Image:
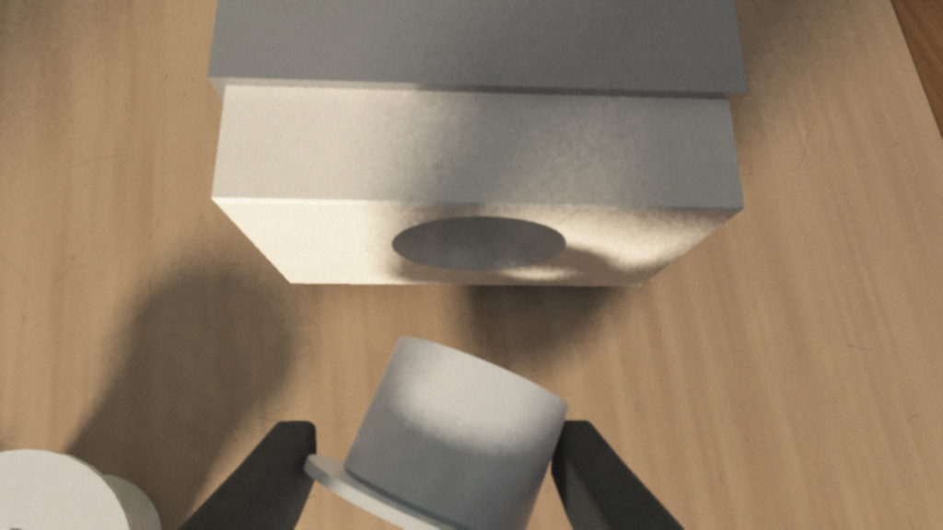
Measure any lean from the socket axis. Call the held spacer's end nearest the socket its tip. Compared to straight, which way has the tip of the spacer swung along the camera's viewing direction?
Away from the camera
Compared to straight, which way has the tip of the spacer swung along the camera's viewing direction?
Away from the camera
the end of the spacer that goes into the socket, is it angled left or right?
right
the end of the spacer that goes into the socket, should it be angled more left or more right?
left
